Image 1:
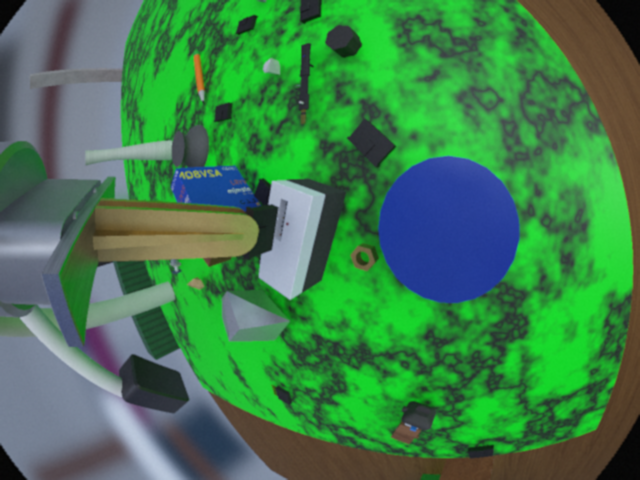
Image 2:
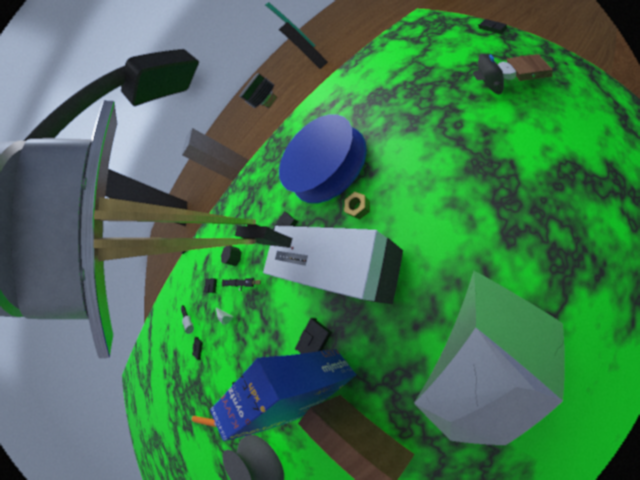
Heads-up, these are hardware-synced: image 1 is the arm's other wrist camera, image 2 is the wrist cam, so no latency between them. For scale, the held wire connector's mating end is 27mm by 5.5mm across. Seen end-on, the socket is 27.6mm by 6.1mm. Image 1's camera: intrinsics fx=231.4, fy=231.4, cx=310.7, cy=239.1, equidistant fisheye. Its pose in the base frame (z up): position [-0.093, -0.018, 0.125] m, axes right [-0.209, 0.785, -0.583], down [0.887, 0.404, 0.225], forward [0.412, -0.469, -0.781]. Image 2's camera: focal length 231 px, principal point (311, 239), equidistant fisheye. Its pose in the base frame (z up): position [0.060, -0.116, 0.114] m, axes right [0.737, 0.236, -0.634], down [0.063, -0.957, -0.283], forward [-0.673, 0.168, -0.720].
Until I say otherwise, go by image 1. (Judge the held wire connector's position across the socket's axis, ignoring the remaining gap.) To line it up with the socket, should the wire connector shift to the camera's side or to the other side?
the other side
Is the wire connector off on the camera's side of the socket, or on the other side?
the camera's side
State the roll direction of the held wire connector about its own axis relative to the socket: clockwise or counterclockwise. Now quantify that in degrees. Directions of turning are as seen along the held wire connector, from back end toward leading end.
0°
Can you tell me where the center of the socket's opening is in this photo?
(280, 220)
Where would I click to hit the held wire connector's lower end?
(272, 227)
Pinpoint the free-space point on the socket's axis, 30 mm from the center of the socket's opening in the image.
(243, 229)
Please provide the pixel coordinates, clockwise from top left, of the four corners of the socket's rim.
(280, 198), (288, 201), (280, 241), (274, 238)
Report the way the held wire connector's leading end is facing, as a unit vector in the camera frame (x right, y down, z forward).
[0.58, -0.23, 0.78]
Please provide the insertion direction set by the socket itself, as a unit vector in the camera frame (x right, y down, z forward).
[0.58, -0.23, 0.78]
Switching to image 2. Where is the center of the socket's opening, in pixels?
(290, 257)
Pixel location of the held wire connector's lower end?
(275, 241)
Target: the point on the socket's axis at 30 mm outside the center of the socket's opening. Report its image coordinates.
(249, 244)
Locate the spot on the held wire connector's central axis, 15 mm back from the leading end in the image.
(254, 233)
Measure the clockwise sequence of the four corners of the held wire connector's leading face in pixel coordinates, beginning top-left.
(262, 235), (293, 238), (290, 248), (260, 244)
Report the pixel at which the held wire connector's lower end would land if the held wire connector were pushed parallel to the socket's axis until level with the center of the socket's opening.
(292, 247)
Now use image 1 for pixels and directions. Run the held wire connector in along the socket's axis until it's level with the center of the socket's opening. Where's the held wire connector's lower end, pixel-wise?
(287, 223)
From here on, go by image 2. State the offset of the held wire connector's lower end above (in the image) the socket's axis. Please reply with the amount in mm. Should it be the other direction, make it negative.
+5.9
